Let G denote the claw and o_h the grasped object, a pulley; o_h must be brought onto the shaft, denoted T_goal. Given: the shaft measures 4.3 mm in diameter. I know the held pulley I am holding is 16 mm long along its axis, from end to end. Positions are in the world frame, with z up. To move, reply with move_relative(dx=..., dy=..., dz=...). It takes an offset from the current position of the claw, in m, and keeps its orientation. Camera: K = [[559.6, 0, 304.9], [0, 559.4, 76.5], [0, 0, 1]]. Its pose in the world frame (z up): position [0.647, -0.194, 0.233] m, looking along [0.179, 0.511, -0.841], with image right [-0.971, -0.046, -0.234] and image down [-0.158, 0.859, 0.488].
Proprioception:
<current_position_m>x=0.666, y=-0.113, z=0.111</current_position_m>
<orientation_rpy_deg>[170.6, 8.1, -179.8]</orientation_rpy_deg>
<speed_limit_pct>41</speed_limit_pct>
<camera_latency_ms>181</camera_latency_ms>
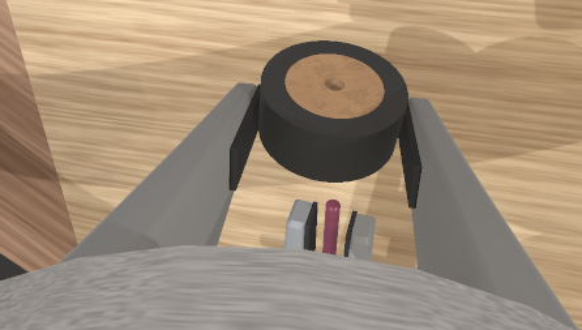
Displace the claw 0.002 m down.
move_relative(dx=0.000, dy=0.000, dz=-0.002)

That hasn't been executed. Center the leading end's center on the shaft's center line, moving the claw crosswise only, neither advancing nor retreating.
move_relative(dx=-0.003, dy=0.000, dz=0.000)

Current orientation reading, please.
[170.6, 8.1, -179.8]
